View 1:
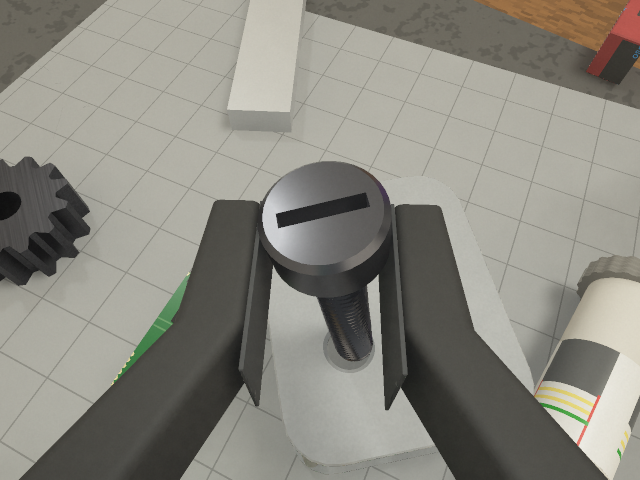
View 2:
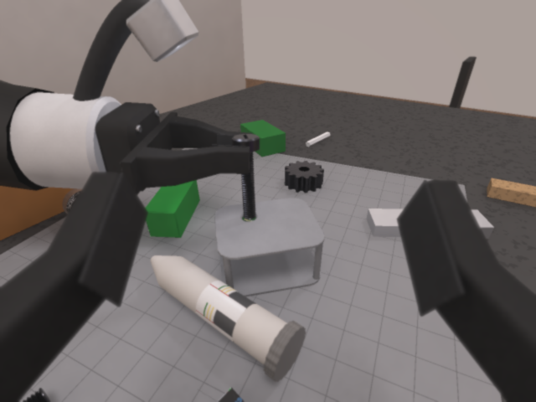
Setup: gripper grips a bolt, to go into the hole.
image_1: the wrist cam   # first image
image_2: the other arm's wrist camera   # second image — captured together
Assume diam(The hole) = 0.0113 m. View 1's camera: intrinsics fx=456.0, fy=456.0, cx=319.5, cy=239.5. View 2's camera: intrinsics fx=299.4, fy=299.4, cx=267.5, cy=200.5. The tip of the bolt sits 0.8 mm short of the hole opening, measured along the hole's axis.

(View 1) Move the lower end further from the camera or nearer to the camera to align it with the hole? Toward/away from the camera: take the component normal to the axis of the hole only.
Nearer
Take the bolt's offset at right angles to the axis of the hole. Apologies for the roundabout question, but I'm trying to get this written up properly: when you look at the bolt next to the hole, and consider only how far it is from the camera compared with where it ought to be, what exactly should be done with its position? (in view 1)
Move it closer to the camera
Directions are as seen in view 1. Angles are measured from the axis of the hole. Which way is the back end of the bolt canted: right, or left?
It's canted left.
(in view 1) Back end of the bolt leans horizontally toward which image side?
Left
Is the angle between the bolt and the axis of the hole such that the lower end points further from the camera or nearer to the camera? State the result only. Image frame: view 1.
Further
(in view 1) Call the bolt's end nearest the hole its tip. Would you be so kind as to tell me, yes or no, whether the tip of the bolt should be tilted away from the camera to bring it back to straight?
No
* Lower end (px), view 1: [353, 343]
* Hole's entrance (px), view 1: [348, 346]
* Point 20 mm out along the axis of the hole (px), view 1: [354, 320]
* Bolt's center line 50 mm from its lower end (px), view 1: [332, 252]
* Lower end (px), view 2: [249, 216]
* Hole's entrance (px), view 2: [248, 216]
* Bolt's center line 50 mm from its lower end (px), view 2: [246, 154]
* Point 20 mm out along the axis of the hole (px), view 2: [247, 194]
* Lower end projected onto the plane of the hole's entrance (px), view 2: [249, 217]
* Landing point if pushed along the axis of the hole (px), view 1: [353, 344]
